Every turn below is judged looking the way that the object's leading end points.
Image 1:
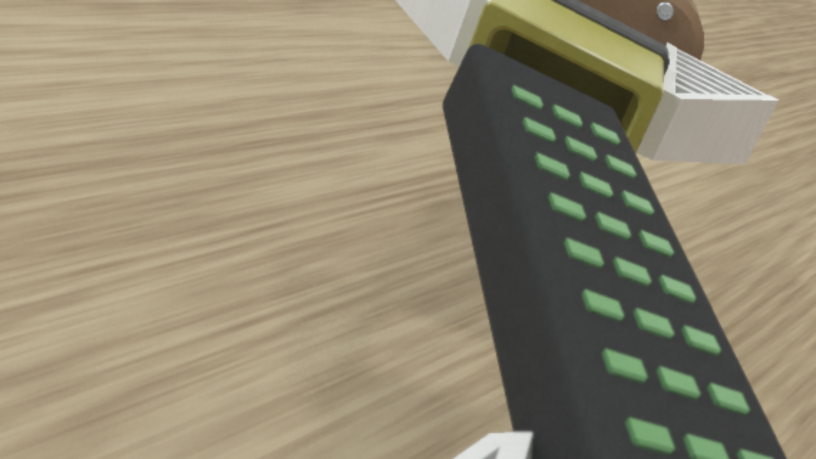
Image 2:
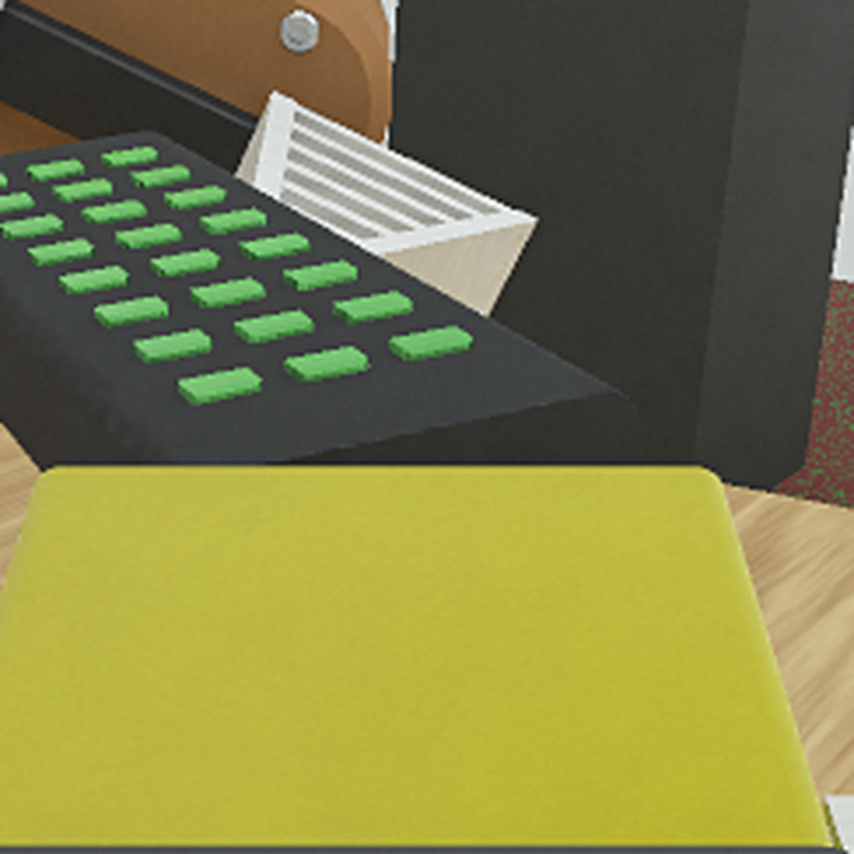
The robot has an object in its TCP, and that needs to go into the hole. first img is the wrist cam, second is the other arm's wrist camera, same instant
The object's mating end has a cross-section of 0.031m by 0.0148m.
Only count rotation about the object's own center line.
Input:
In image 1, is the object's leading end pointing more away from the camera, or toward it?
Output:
away

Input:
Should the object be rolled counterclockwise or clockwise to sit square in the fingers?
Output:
counterclockwise

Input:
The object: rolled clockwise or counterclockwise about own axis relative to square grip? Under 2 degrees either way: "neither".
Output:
clockwise

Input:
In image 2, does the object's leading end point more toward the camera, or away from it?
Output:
toward
